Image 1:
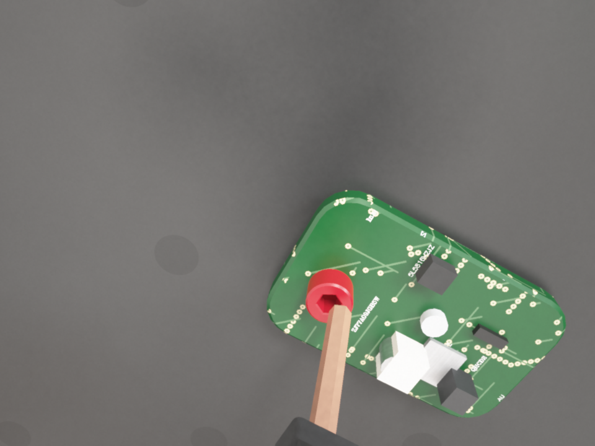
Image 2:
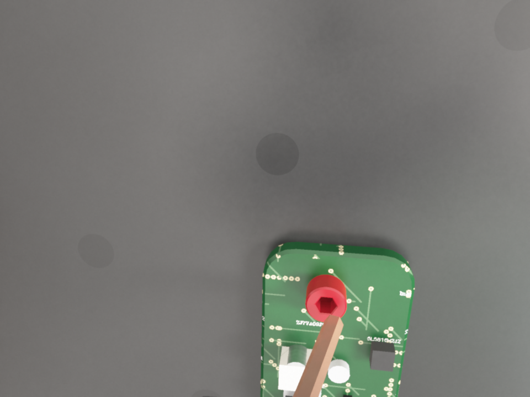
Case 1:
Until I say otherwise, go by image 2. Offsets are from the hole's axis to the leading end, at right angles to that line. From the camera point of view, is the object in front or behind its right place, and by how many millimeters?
Behind, 1.7 mm

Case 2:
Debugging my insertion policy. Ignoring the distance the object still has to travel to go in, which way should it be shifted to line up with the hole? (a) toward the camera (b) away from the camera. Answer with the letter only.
a

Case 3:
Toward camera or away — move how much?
1.7 mm toward the camera.

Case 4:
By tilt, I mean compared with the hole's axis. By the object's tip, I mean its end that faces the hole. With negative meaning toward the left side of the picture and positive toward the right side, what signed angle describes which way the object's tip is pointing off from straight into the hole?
+13°

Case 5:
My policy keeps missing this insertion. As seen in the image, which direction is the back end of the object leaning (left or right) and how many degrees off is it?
Left, 13 degrees

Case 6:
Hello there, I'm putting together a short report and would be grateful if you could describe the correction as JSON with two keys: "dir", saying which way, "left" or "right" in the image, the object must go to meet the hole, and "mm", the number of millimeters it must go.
{"dir": "left", "mm": 1.9}
